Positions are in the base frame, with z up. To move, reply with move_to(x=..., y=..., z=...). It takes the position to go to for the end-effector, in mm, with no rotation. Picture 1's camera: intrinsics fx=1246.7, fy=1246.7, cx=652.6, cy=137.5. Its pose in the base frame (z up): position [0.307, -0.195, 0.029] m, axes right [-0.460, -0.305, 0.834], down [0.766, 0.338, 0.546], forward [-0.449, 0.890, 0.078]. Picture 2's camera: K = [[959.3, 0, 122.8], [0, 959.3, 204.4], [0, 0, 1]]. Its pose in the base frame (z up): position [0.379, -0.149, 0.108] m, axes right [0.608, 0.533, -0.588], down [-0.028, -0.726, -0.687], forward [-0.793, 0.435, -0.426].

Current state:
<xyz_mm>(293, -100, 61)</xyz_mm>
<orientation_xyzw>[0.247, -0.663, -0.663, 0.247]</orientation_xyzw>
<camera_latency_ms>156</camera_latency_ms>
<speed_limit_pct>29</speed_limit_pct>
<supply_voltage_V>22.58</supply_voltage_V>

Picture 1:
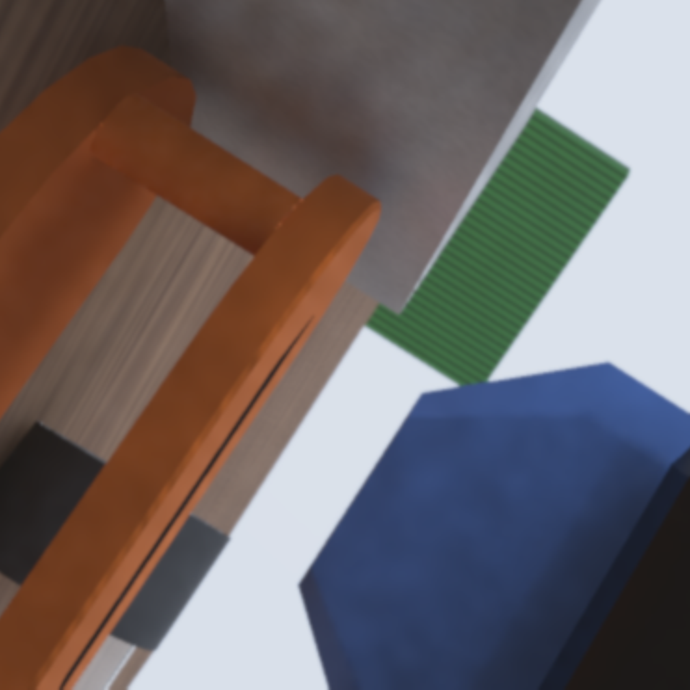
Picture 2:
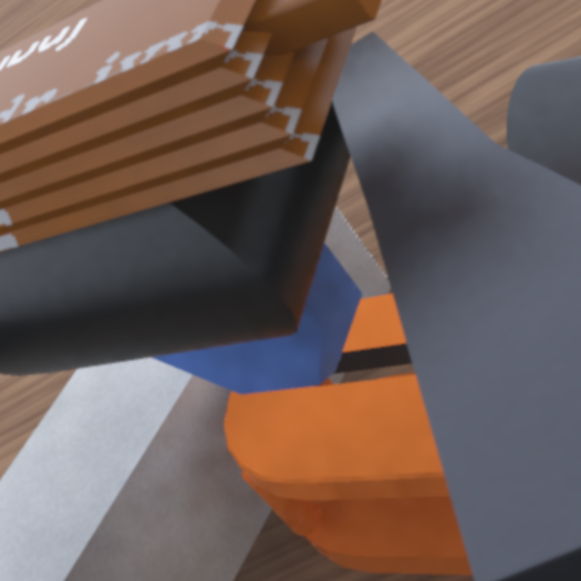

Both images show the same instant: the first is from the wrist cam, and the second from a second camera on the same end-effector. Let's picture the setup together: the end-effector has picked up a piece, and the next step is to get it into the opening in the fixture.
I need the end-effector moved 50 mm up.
move_to(x=293, y=-100, z=111)
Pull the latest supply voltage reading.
22.58 V
